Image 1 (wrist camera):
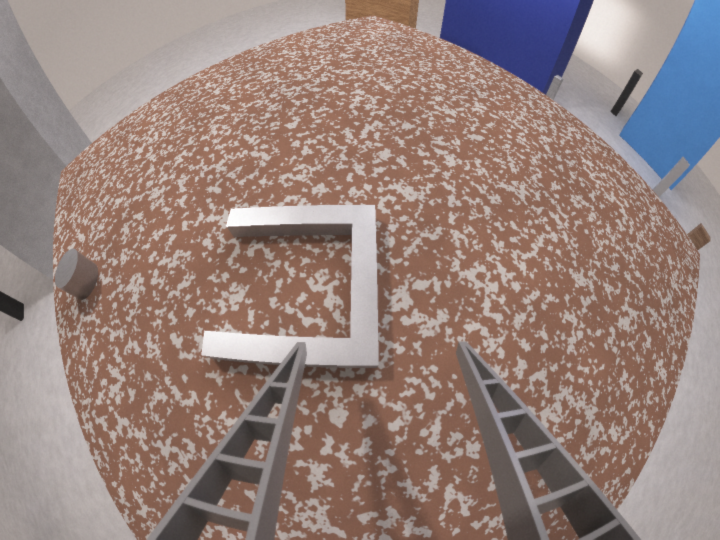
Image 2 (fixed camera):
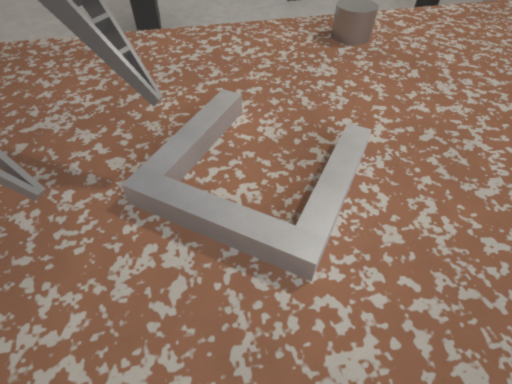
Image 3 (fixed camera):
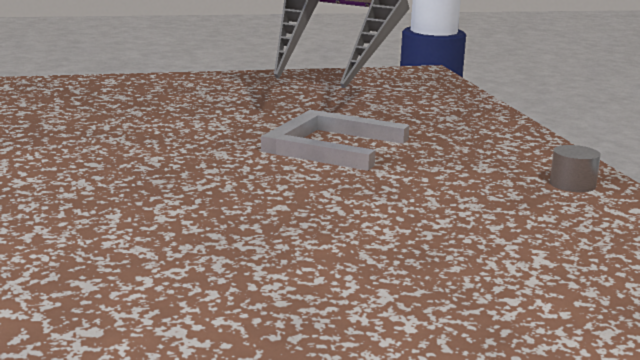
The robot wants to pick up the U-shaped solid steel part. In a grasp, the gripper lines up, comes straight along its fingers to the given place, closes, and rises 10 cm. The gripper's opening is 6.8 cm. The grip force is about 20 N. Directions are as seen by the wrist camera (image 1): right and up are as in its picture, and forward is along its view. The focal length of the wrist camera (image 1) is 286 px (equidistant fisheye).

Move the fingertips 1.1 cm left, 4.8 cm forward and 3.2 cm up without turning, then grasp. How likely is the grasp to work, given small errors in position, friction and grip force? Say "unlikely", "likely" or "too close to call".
too close to call

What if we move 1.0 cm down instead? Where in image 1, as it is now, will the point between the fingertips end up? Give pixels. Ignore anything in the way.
(382, 370)

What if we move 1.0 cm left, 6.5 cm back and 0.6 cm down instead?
(360, 450)

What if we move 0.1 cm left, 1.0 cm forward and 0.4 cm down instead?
(379, 351)
